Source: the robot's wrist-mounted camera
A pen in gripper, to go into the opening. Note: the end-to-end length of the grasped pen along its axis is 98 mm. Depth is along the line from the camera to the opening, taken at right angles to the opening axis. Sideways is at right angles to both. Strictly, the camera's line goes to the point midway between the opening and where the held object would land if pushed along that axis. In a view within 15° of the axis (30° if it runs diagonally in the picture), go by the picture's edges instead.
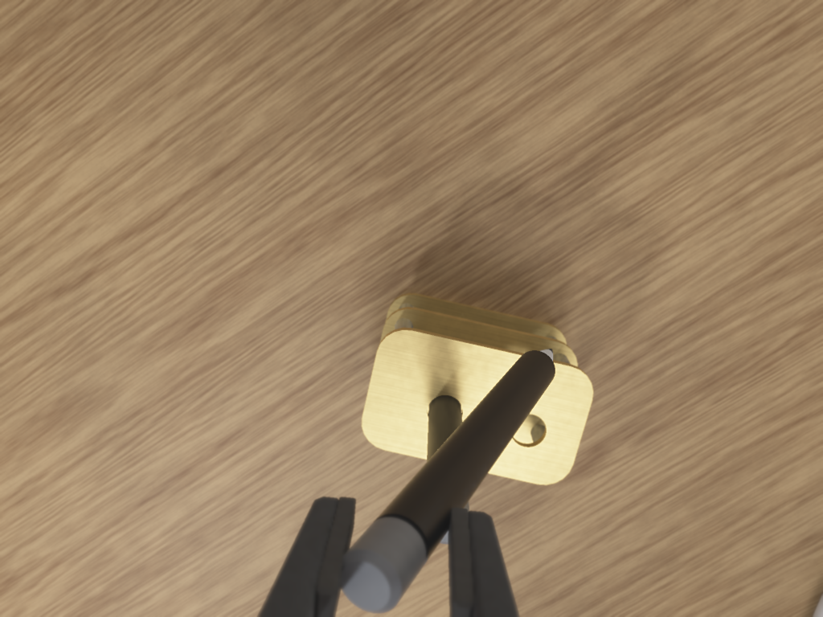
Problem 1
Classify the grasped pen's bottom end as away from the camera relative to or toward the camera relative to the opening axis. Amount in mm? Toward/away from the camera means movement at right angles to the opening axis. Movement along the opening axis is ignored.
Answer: 22.5 mm toward
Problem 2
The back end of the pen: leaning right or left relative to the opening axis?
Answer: left
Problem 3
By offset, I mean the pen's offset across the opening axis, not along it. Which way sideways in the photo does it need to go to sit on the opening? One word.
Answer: left
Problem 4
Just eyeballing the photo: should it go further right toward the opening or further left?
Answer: It should go further left.
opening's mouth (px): (528, 430)
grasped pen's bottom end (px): (550, 350)
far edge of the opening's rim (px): (534, 446)
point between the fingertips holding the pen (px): (402, 516)
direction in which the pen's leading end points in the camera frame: [0.38, -0.23, 0.89]
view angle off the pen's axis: 21 deg
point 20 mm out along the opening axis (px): (538, 464)
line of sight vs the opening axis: 23 deg
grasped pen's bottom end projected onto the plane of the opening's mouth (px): (543, 335)
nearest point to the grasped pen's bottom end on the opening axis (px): (534, 451)
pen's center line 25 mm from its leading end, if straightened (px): (568, 386)
